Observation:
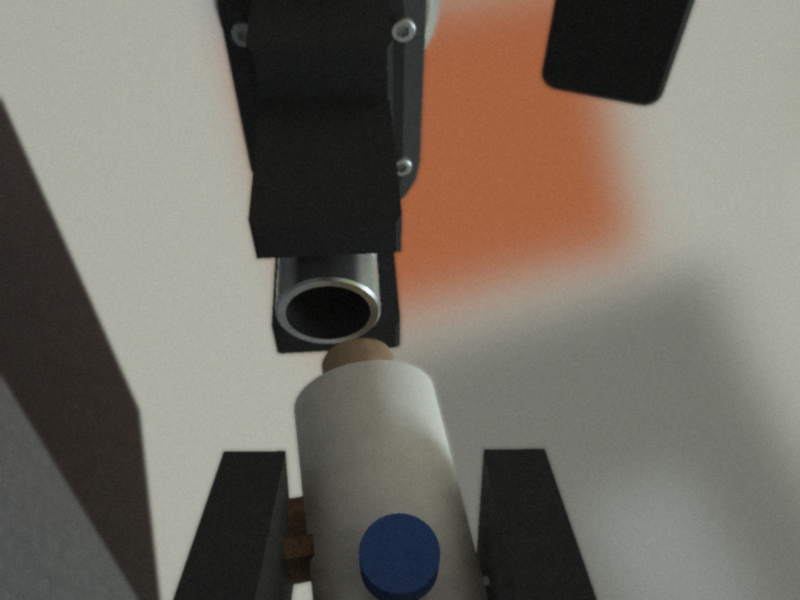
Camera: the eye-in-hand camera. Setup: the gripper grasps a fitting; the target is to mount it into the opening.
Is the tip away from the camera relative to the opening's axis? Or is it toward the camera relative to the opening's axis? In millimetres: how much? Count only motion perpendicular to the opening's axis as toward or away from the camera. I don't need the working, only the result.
Away, 7.1 mm

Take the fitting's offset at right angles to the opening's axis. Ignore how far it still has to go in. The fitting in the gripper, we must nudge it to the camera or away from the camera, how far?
To the camera, 7.1 mm.

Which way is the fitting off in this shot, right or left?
It's off to the right.

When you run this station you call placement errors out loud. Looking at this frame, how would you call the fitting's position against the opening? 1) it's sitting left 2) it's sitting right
2

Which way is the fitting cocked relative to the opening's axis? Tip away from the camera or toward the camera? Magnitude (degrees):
Away, 1 degree

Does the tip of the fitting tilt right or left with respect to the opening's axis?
Left

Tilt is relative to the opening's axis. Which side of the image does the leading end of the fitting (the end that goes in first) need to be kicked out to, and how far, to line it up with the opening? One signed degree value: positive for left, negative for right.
-6°
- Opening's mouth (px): [328, 313]
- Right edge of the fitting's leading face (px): [390, 355]
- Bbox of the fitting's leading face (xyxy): [322, 338, 390, 379]
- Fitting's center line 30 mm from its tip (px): [388, 533]
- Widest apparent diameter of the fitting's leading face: 68 px
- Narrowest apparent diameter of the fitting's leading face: 40 px
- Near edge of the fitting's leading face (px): [356, 338]
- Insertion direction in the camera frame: [-0.07, -0.77, 0.64]
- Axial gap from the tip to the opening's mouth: 4.1 mm
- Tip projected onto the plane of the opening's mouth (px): [356, 339]
